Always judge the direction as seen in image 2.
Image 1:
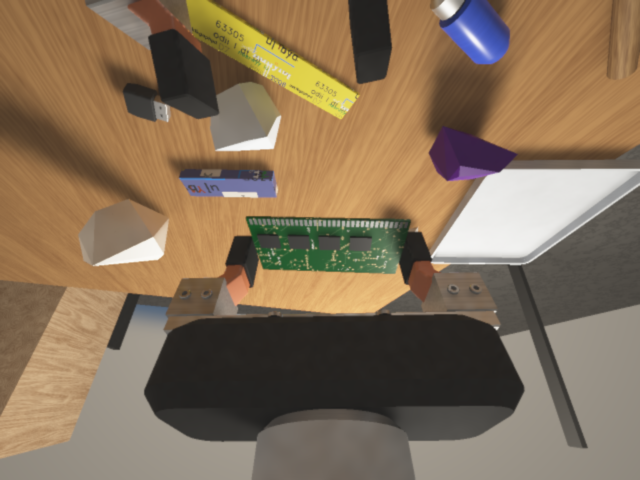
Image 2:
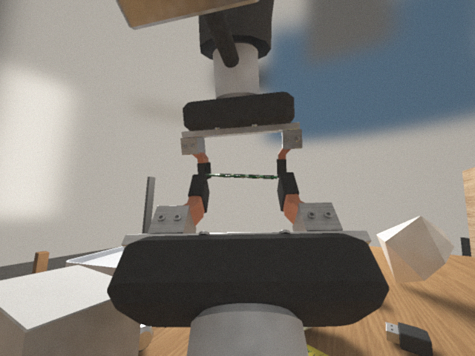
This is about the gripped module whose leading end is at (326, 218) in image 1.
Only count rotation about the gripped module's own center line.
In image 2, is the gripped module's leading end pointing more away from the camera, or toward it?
Toward
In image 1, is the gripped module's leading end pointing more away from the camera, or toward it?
Toward
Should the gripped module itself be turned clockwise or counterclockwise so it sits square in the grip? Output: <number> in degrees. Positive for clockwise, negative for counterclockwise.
-4
